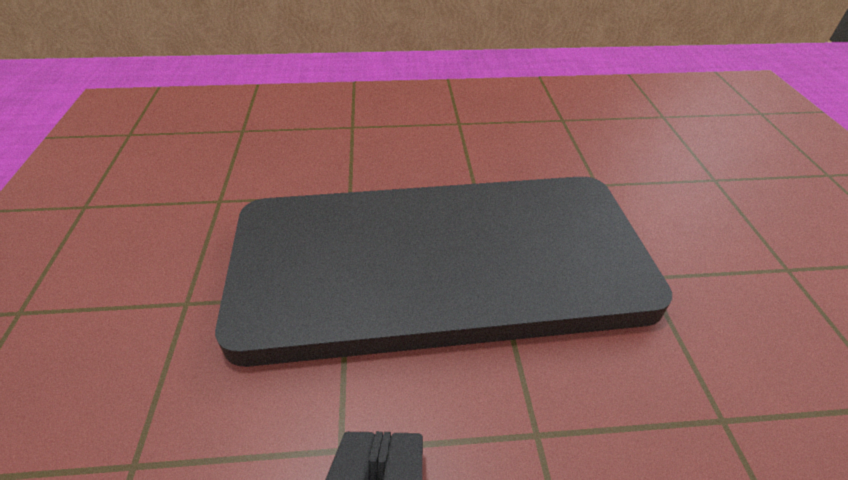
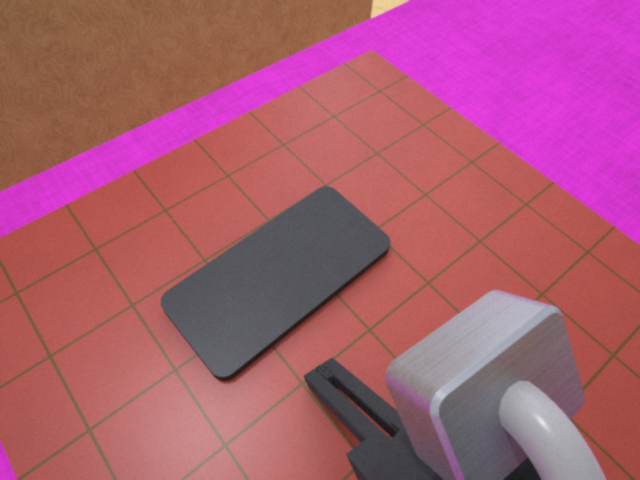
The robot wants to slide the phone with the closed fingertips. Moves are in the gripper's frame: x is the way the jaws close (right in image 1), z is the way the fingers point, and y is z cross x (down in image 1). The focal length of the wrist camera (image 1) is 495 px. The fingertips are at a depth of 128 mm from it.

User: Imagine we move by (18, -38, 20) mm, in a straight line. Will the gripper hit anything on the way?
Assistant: No
